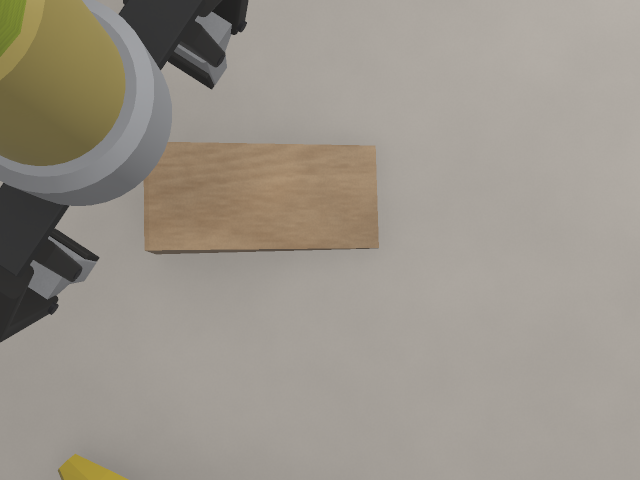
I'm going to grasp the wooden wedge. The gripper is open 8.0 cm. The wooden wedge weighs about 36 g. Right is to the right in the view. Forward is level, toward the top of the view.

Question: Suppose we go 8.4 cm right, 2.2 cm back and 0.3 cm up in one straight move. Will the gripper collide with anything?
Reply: No
